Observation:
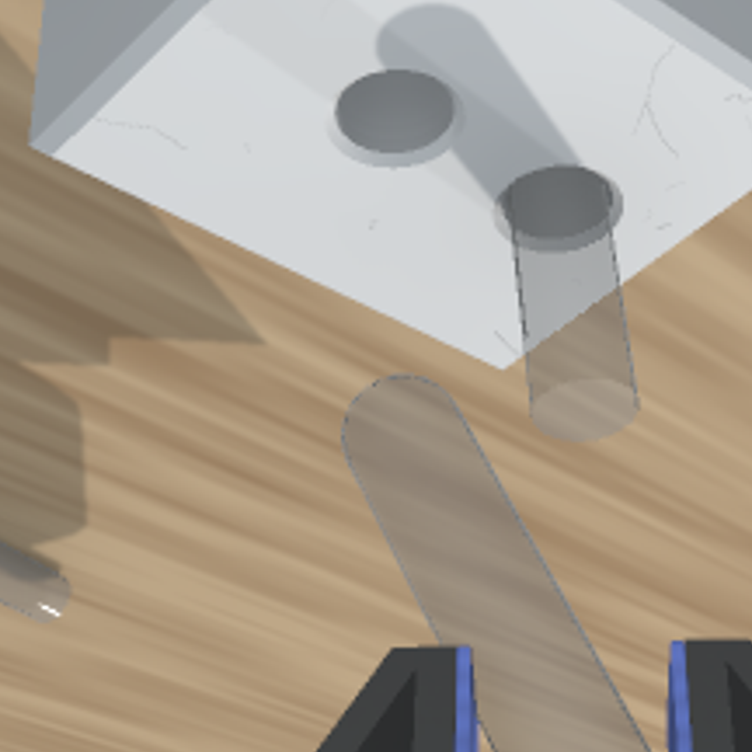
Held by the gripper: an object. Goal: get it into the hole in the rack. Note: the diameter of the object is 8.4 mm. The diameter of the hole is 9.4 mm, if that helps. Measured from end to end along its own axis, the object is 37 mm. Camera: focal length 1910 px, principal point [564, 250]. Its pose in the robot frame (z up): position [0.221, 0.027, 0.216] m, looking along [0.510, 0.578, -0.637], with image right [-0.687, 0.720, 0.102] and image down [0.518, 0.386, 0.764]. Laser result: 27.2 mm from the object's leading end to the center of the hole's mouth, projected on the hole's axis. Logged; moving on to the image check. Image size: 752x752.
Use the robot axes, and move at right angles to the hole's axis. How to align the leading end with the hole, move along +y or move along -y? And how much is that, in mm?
3 mm +y

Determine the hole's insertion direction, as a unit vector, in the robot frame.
[0.00, 0.00, -1.00]

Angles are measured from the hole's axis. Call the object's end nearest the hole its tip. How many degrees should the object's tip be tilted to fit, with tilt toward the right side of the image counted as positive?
21°

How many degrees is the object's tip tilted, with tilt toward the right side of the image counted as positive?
-21°

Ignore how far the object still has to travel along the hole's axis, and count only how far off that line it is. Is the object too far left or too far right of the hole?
left

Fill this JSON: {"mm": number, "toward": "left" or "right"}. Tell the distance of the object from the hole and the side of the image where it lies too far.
{"mm": 2, "toward": "left"}

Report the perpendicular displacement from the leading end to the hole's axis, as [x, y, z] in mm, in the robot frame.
[-0.5, 2.6, 0.0]

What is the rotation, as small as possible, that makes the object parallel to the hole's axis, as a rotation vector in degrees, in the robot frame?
[15, 14, 0]

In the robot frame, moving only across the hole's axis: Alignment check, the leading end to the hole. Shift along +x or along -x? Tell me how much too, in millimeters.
0 mm

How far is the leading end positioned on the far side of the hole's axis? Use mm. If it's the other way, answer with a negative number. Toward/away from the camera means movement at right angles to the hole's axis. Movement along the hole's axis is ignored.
-1

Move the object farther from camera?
Yes

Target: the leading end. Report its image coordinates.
[379, 391]

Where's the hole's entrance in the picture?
[395, 120]

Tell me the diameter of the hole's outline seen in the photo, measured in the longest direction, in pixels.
120

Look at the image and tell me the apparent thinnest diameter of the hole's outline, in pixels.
83

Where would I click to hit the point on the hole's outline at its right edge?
[454, 117]

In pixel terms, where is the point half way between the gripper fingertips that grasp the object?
[571, 686]

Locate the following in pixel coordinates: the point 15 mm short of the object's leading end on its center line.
[470, 561]

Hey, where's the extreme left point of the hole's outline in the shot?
[335, 123]

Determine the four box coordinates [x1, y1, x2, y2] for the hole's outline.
[335, 77, 454, 160]

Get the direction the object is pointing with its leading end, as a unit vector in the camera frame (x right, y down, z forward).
[-0.45, -0.69, 0.56]

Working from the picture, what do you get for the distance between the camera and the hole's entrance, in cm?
15.2 cm

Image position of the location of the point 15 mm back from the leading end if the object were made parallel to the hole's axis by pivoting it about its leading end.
[389, 580]

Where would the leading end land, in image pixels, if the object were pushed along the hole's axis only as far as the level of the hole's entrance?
[365, 109]
